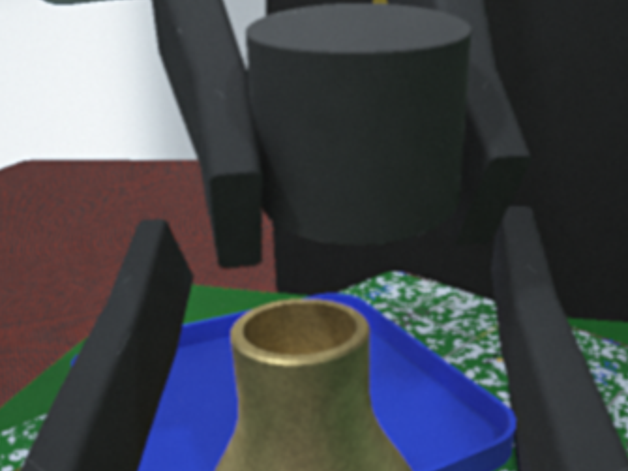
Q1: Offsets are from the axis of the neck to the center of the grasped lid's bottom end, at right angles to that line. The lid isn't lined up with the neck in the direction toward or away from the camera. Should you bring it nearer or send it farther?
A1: Farther
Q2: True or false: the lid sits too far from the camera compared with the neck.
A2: False
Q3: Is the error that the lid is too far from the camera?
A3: No
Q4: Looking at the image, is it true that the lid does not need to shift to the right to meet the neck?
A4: Yes
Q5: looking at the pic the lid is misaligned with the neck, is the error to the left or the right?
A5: to the right
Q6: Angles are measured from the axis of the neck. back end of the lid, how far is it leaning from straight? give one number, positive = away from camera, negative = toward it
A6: -13°
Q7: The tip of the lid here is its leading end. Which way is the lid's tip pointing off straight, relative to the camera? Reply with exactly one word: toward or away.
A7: away
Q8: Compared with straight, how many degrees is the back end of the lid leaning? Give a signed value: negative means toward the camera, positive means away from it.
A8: -13°
